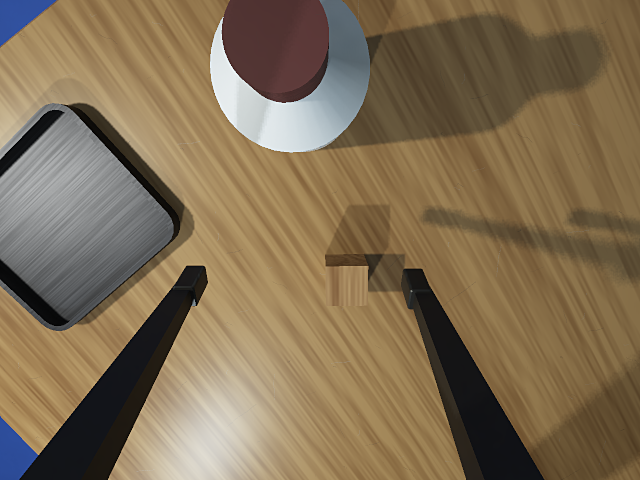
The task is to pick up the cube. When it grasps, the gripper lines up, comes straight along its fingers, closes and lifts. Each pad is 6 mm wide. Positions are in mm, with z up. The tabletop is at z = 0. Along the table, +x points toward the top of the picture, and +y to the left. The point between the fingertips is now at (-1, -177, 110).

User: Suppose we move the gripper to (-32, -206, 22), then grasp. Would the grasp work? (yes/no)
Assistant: yes

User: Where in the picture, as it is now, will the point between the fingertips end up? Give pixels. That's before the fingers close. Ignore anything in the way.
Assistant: (356, 276)

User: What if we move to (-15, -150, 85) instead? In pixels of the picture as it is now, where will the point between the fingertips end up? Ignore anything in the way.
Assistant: (249, 286)

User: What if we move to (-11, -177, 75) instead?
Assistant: (308, 271)

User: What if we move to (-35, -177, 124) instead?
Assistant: (303, 377)

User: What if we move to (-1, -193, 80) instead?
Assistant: (342, 254)

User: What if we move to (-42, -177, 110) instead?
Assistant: (305, 370)

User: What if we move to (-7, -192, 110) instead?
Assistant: (342, 291)
